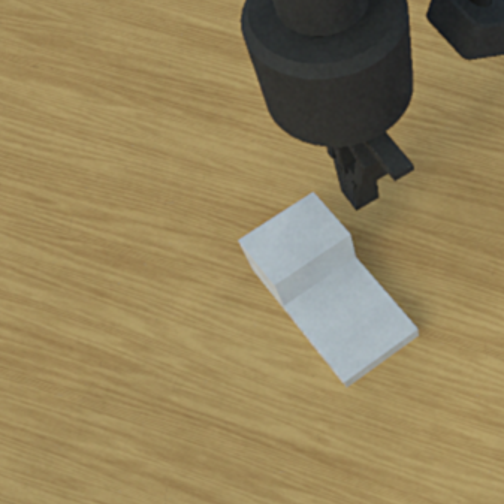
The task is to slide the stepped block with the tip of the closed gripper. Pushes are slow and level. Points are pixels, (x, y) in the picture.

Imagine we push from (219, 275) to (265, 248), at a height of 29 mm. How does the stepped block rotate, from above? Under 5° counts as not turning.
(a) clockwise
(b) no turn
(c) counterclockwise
a
